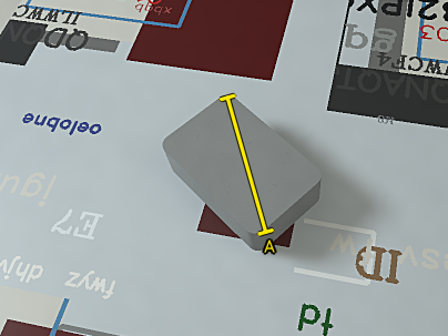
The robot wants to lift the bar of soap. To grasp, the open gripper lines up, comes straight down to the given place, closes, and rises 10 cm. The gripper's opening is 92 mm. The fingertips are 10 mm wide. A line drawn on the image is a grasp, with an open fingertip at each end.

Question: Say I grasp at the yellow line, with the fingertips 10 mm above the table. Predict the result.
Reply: A finger hits the bar of soap on the way in.
